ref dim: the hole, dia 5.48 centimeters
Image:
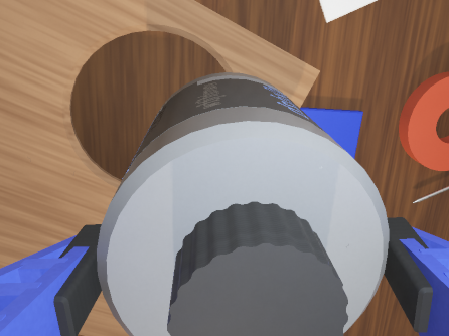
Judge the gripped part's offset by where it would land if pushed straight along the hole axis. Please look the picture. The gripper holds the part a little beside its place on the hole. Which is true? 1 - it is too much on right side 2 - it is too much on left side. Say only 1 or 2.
1
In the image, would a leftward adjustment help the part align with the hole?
Yes
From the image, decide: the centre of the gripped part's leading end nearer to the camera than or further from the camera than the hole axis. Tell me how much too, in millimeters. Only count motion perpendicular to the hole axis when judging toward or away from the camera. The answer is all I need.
Further, 10.3 mm
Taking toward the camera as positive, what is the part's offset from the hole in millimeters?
-10.3 mm
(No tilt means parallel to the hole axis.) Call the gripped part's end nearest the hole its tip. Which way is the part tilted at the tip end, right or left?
Right
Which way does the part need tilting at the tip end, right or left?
Left
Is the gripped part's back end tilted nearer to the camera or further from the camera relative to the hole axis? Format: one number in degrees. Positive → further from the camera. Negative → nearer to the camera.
-0.7
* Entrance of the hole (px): (157, 116)
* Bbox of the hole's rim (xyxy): [68, 31, 237, 191]
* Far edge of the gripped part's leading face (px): (233, 214)
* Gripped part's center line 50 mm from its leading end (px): (243, 231)
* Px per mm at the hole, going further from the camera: 2.9
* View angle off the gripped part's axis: 18.9°
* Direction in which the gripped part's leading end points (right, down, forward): [-0.12, -0.30, 0.94]
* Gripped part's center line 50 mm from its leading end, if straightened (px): (258, 231)
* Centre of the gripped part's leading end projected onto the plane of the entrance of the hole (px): (224, 139)
